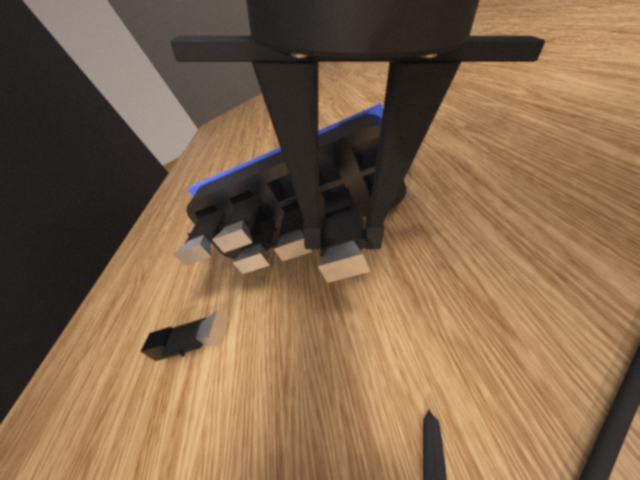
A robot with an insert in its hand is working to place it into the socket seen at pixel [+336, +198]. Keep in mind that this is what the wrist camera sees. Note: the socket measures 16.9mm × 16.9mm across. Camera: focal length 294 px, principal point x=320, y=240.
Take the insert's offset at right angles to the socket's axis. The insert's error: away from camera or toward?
Toward the camera.

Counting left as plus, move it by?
3 mm

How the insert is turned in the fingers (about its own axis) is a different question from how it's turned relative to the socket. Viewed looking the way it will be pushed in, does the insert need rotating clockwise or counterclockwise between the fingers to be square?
clockwise

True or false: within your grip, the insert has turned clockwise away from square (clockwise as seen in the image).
False
